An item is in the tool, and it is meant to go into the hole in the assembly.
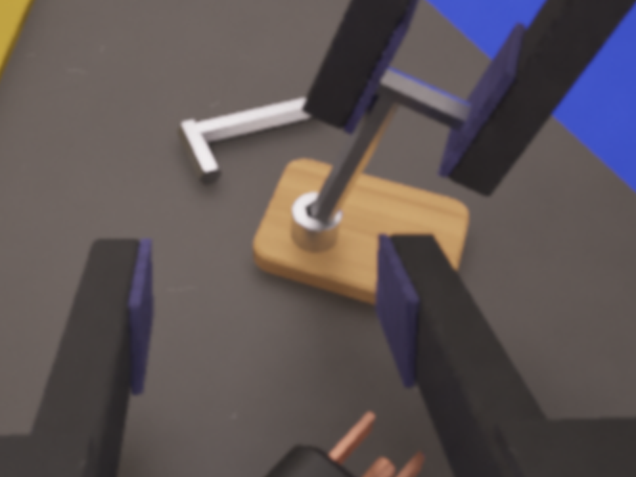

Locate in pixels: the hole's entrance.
[317, 210]
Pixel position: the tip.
[322, 214]
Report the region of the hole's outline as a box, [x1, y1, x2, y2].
[303, 200, 330, 221]
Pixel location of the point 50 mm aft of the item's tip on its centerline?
[393, 84]
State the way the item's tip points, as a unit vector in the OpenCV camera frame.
[-0.27, 0.65, 0.71]
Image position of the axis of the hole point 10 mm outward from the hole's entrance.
[320, 184]
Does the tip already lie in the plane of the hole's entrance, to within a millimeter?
Yes
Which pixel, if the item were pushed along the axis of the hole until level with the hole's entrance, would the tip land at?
[321, 216]
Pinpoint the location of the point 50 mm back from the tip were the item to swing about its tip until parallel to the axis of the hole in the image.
[342, 68]
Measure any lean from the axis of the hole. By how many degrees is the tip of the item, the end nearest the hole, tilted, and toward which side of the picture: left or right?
14° to the left
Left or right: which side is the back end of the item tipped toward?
Right
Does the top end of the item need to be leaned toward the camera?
No
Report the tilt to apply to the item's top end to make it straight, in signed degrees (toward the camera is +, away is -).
-2°
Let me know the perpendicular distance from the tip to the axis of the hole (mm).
2 mm
